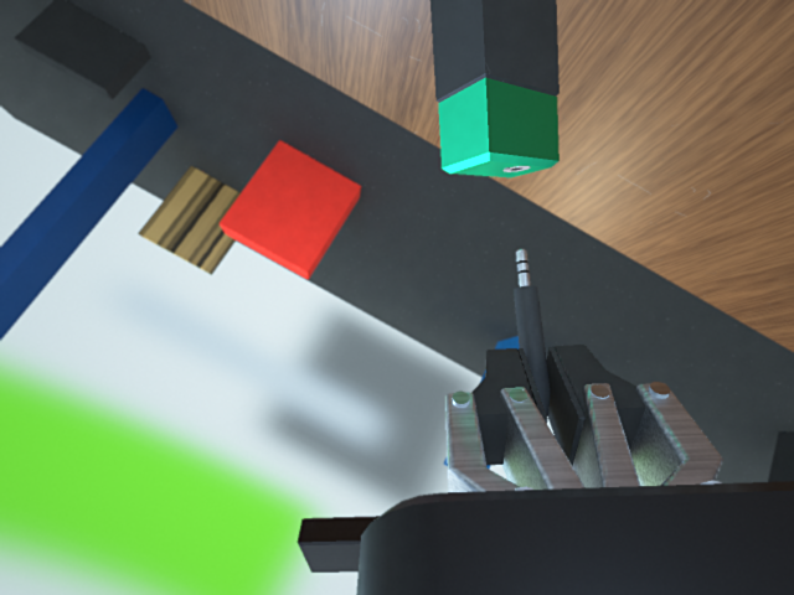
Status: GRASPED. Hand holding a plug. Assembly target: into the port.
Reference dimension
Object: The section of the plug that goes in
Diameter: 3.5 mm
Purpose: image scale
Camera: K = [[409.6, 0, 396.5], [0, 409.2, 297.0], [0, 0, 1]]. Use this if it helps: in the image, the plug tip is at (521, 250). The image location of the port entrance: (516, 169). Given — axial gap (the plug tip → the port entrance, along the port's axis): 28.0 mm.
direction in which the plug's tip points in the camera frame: [-0.02, -0.96, 0.27]
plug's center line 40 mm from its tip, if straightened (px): (525, 363)
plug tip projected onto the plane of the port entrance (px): (517, 167)
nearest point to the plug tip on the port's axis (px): (519, 250)
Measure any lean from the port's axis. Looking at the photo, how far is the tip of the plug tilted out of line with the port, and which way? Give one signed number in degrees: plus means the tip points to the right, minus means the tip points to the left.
-4°
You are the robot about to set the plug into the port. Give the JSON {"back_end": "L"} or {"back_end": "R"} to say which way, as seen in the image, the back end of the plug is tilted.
{"back_end": "R"}
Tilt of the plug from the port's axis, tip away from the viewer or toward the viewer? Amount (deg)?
away, 21 deg
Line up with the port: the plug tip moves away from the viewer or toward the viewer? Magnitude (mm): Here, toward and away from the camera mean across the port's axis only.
Unclear from this view: somewhere between 1 mm toward and 9 mm away. A closer look or another angle would help.
